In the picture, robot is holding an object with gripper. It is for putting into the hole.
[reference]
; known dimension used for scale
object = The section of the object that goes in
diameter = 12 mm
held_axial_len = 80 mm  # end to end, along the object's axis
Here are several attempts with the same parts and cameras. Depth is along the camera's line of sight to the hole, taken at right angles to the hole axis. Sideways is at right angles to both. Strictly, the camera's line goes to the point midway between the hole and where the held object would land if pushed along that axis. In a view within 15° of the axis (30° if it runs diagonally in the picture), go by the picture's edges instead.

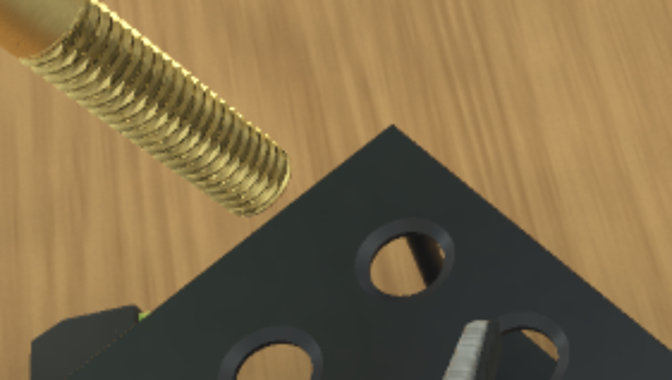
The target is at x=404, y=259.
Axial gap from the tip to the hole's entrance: 28 mm

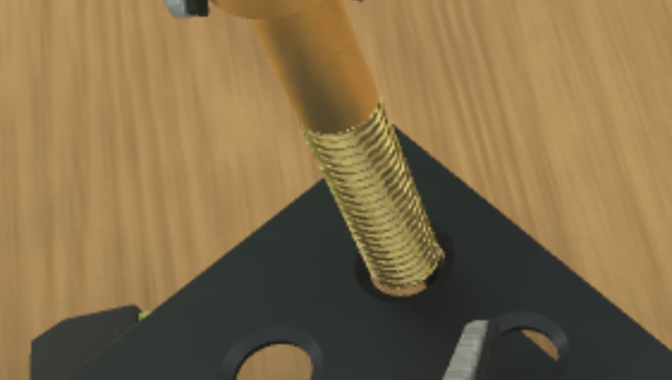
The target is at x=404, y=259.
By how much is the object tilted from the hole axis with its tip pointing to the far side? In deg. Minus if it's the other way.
0.0
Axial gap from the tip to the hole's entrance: 0 mm

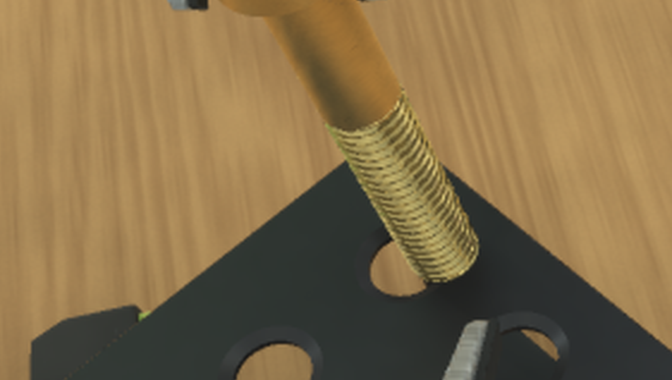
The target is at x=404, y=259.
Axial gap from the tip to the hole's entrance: 1 mm

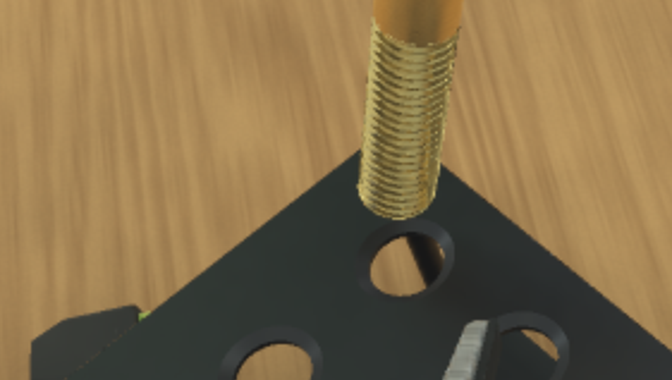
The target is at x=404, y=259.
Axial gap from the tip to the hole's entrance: 13 mm

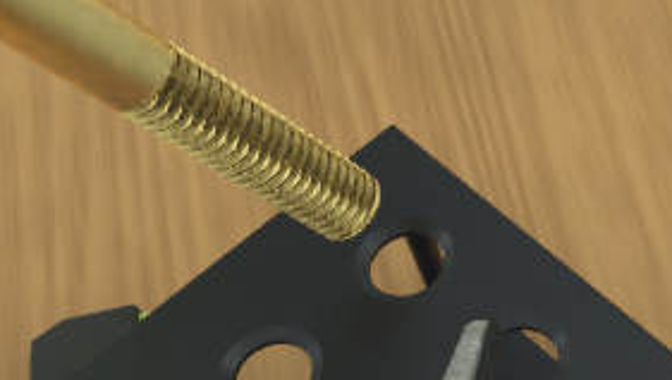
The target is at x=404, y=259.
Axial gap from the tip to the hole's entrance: 14 mm

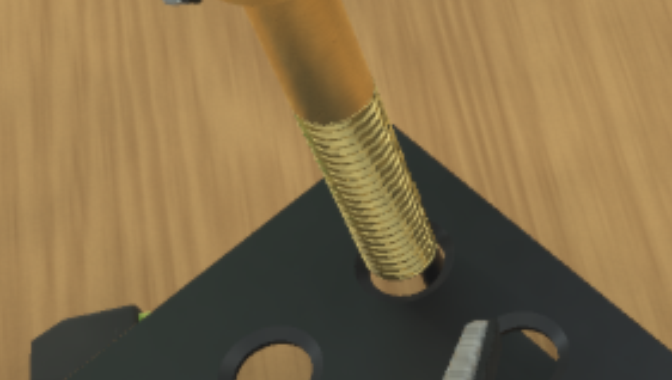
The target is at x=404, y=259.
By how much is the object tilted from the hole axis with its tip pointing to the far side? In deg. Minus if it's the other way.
0.0
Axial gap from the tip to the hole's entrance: 2 mm

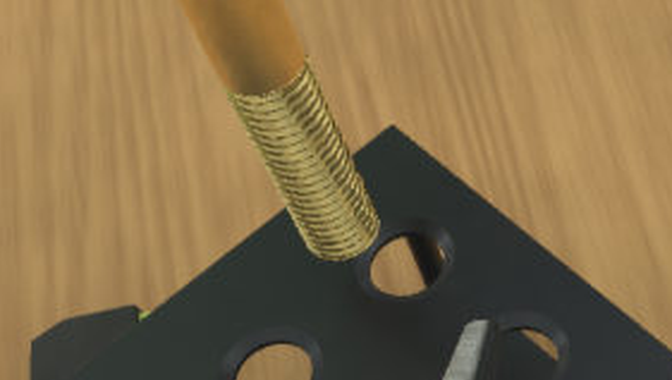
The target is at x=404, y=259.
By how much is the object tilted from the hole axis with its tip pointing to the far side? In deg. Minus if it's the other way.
0.0
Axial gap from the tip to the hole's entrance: 10 mm

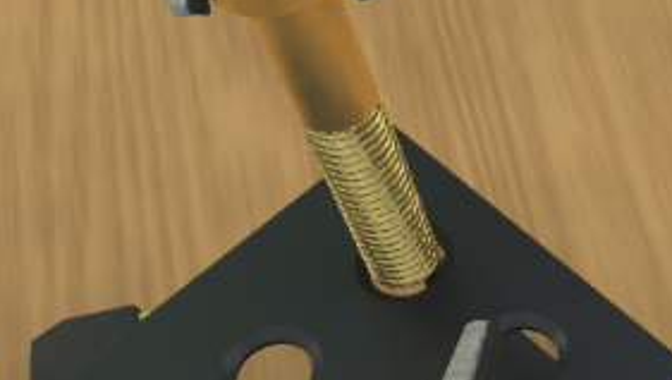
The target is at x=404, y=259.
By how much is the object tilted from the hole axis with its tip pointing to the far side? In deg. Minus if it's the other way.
-0.1
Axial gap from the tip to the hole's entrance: 0 mm
